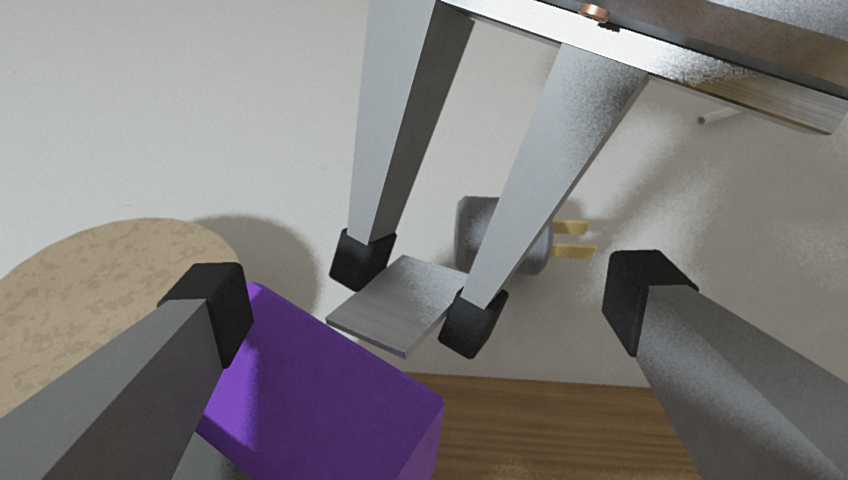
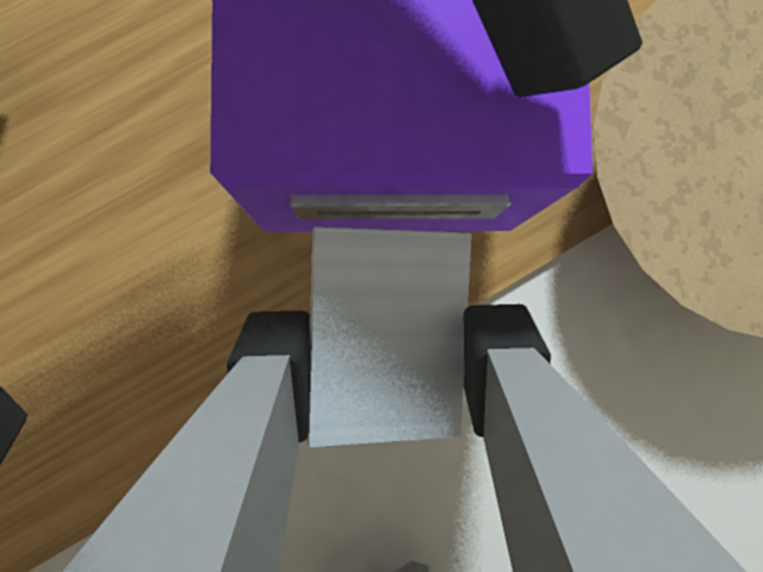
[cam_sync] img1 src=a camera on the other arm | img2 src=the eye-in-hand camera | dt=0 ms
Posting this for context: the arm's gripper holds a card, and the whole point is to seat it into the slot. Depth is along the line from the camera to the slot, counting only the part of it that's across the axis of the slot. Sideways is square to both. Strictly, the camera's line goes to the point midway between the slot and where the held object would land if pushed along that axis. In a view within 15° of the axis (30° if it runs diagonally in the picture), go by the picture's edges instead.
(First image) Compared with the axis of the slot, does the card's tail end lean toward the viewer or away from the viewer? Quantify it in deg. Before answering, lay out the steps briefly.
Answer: Leading end at (362, 337)
30 mm back along its center line: (434, 271)
If it were straight, that would be at (432, 256)
The difference has a component of 8.9 px away from the viewer
At about 2.11 px/mm, that's 8.9 / 2.11 = 4.2 mm
Its tail end leans asin(4.2 / 30) = 8° that way, so its leading end points toward the viewer
Final answer: 8° away
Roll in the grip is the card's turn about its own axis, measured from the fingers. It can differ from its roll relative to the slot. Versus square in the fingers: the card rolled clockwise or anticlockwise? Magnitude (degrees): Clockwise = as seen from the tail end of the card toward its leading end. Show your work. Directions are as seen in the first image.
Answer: Across its leading end, its midline runs from (325, 321) to (404, 356)
Square in the fingers, that would run from (324, 310) to (404, 367)
So it's rolled about 17° clockwise
Final answer: 17° clockwise
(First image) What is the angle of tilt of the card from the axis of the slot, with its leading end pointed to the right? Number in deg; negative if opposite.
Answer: -6
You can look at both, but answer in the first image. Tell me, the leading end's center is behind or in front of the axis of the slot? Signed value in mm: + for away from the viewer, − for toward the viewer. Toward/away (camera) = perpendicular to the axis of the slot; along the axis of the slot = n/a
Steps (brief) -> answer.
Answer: The first image: leading end at (362, 337), slot at (351, 352)
The second image: leading end at (394, 230), slot at (399, 212)
Let g be the gap along the axis, d the offset away from the first image's camera, and s the offset to the right in the first image
s ≈ -0.2 mm
In the first image it looks 3.9 mm out along the axis: 0.94 g - 0.35 d = 3.9
In the second image it looks 2.5 mm out along the axis: 0.98 g + 0.19 d + 0.06 s = 2.5
Solving: g = 3.1 mm, d = -2.8 mm
Final answer: -2.8
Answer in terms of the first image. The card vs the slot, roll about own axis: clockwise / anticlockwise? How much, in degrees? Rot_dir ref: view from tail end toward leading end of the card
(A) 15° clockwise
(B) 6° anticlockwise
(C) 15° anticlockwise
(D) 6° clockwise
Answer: A
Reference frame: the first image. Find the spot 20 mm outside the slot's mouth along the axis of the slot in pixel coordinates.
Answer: (401, 293)
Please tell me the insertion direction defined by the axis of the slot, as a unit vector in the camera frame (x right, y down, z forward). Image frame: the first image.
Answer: [-0.54, 0.60, -0.58]
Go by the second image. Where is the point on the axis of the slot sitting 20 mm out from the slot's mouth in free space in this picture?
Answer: (400, 344)
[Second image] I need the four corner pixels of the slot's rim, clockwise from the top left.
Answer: (316, 211), (481, 210), (477, 214), (318, 214)
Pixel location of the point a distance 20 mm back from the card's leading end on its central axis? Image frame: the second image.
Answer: (389, 363)
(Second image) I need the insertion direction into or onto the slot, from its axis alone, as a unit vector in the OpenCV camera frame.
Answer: [-0.01, -1.00, 0.08]
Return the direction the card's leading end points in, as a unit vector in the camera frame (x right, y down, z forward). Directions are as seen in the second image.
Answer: [0.04, -0.99, -0.09]
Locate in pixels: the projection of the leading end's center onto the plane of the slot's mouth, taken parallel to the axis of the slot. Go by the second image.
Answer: (394, 209)
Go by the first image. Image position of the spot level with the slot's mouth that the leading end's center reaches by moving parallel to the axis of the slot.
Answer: (354, 348)
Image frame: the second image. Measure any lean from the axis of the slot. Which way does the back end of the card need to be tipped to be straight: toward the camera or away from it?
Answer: The back end needs to be tipped toward the camera.
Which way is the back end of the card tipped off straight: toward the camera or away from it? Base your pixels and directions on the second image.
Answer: The back end is tipped away from the camera.
